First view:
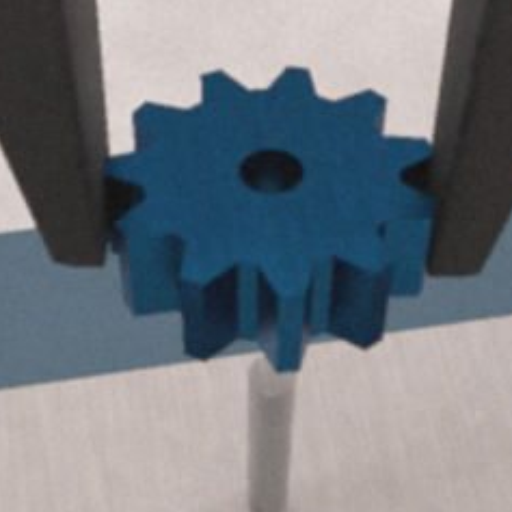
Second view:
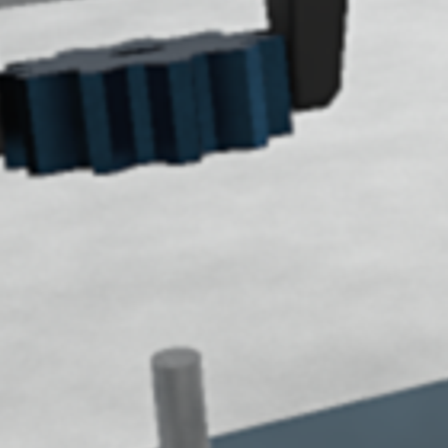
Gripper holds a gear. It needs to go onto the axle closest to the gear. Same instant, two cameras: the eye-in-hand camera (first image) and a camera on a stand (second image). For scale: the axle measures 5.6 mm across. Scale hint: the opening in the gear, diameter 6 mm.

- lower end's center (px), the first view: (269, 250)
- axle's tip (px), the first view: (272, 375)
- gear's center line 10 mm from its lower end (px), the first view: (271, 172)
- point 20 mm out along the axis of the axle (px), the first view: (276, 274)
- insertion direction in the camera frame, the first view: [-0.02, 0.47, 0.88]
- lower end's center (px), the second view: (148, 149)
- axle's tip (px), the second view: (175, 357)
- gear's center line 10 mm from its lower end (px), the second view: (136, 53)
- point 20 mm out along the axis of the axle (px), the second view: (159, 182)
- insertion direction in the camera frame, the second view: [0.12, 0.91, 0.41]
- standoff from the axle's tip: 23.8 mm
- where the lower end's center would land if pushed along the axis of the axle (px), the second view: (168, 357)
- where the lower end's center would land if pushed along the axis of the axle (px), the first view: (265, 374)
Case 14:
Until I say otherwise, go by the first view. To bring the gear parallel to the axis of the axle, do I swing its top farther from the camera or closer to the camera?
closer
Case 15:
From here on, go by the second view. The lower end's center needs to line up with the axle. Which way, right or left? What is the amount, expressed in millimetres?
right, 0.8 mm
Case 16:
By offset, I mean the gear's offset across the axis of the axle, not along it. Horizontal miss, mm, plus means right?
-0.8 mm
